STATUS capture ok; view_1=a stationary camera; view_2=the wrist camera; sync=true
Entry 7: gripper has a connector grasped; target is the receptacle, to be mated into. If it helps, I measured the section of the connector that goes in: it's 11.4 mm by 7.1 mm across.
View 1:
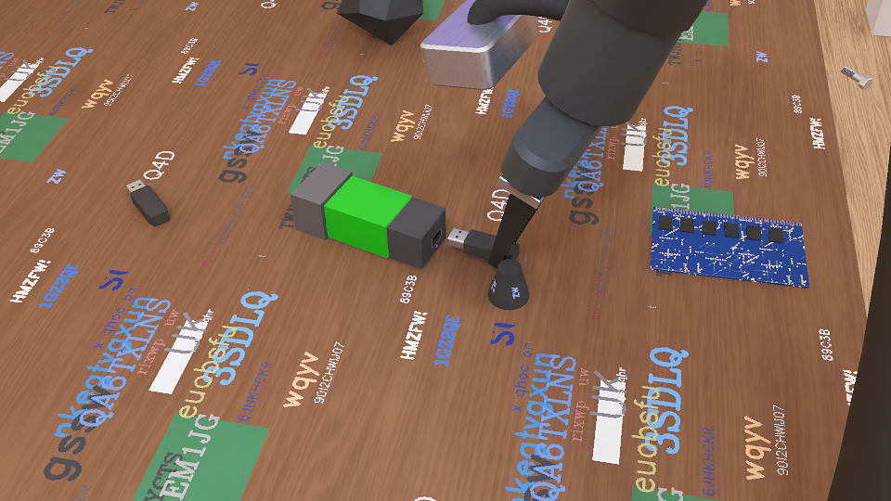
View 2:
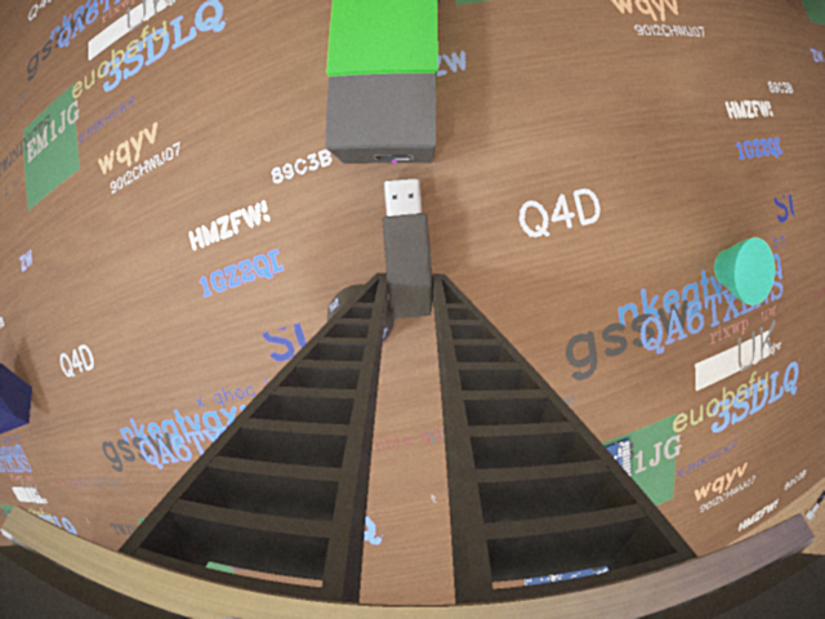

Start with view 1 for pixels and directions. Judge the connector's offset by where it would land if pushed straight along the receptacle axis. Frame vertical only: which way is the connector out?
Toward the top

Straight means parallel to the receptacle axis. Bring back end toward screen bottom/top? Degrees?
Toward screen bottom, 3°

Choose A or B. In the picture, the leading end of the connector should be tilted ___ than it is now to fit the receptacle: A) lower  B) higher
B

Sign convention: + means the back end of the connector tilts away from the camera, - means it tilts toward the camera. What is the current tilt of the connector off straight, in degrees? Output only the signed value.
+4

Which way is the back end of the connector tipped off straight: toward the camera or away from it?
The back end is tipped away from the camera.
